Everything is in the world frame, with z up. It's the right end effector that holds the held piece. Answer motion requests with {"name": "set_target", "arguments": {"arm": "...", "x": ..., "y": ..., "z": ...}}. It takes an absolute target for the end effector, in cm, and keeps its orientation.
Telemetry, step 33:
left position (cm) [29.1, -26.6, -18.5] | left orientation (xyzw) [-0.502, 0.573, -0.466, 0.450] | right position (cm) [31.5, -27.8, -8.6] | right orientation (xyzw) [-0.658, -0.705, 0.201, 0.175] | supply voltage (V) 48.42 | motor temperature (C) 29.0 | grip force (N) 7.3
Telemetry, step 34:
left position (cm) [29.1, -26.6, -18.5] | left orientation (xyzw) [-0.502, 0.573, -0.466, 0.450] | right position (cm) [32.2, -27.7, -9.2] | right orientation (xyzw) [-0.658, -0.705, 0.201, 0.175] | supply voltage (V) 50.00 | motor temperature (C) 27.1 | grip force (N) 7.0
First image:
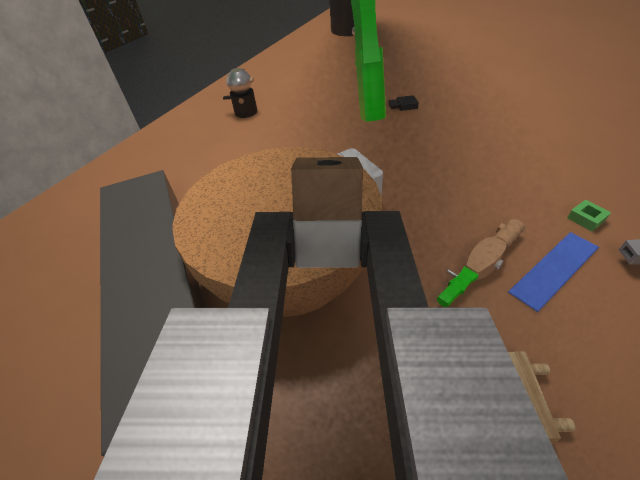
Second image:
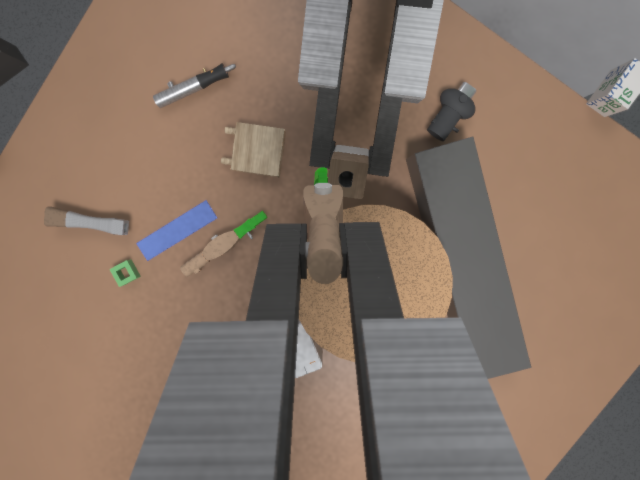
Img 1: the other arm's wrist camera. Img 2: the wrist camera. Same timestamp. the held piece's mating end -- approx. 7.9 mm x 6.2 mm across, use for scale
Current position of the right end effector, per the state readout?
[32.2, -27.7, -9.2]
